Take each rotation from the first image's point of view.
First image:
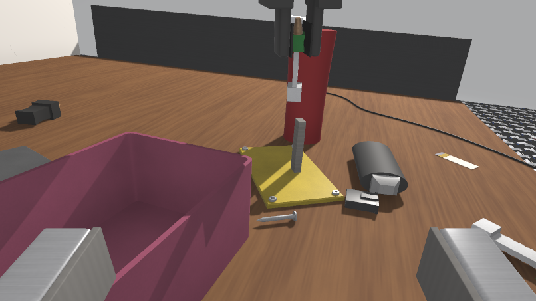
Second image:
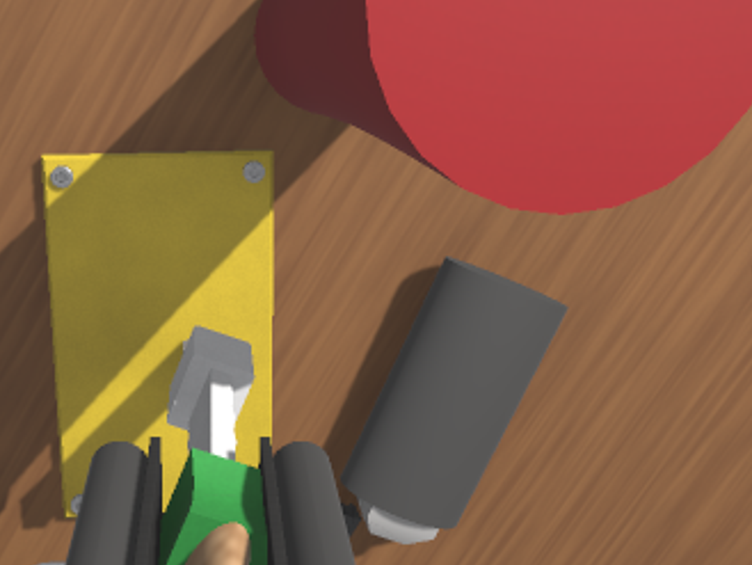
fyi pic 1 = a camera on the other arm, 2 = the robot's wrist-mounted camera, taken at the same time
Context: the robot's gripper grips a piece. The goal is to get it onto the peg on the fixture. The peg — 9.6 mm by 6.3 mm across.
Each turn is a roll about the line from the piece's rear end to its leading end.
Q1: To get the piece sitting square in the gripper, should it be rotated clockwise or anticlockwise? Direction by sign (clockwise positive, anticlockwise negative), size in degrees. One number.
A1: -20.2
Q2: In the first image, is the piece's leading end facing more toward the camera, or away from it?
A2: away
